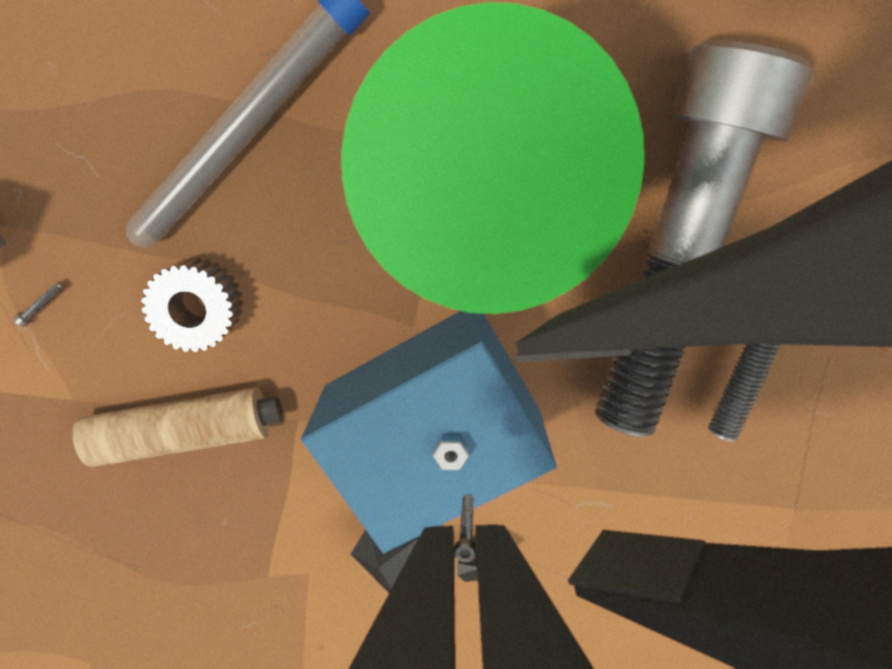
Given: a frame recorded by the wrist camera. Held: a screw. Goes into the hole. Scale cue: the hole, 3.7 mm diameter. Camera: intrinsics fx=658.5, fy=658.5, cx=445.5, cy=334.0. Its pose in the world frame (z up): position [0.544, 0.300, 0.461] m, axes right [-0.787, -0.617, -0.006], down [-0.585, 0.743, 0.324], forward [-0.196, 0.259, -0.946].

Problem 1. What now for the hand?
Tilt the screw's rear end 4° right, pivoting on its tip. Shift the screw 4.1 mm left and 1.4 mm away from the camera. Then push it straight in.
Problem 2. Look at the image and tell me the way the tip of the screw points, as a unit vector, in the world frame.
[-0.03, -0.07, -1.00]
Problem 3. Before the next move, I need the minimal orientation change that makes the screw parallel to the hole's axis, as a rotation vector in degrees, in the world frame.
[4, -2, 0]
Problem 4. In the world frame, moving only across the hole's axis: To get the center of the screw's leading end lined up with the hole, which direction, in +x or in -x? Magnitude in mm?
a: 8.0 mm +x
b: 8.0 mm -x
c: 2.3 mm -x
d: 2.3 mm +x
d
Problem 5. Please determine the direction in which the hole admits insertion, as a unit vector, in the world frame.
[0.00, 0.00, -1.00]
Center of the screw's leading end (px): (468, 498)
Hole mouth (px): (450, 456)
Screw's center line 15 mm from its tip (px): (465, 539)
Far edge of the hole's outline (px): (451, 462)
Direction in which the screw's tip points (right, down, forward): [0.07, -0.36, 0.93]
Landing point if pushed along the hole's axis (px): (466, 451)
